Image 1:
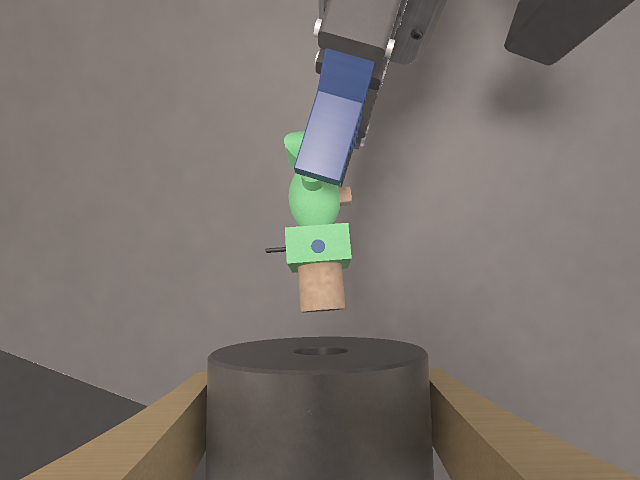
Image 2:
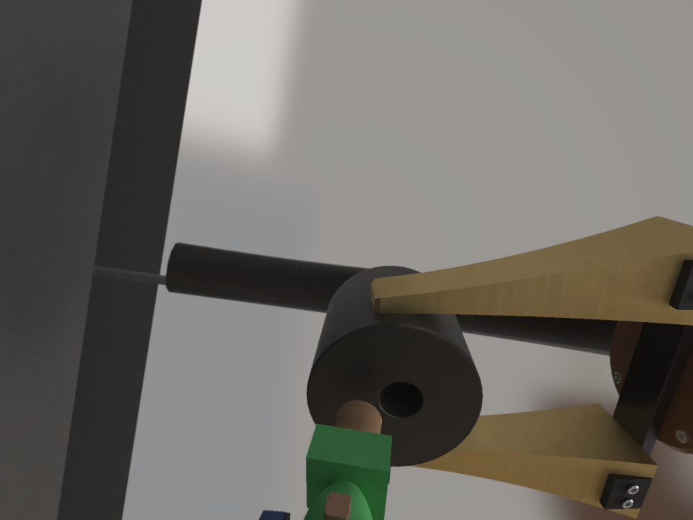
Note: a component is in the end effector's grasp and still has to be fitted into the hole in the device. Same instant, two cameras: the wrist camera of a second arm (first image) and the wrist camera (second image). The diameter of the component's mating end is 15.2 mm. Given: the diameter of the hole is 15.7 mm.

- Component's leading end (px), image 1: (323, 310)
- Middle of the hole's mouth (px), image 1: (320, 350)
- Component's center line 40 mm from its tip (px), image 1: (314, 196)
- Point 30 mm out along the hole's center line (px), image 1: (319, 249)
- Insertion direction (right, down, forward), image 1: [0.02, 0.99, -0.12]
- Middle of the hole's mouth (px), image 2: (401, 400)
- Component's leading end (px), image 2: (359, 416)
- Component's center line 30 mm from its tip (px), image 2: (343, 502)
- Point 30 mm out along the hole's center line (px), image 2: (406, 471)
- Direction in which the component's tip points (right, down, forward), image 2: [0.16, -0.39, 0.91]
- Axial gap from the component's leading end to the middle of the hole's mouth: 11 mm
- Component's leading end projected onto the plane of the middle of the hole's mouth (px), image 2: (361, 395)
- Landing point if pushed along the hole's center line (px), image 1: (323, 343)
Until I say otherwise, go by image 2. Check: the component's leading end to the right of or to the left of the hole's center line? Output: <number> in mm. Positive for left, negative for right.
15
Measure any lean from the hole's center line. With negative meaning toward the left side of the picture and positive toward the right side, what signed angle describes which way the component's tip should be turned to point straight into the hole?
-5°
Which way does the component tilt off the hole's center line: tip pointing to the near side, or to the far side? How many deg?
Near side, 3°
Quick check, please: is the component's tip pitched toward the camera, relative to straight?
Yes
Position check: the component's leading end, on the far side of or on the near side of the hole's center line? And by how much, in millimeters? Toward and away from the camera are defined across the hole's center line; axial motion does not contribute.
Near side, 2 mm
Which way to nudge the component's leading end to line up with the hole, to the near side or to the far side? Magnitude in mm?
Far side, 2 mm
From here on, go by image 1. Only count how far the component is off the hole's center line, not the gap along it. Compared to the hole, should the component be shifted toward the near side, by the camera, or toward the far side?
Toward the near side, 15 mm.
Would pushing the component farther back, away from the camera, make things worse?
Yes
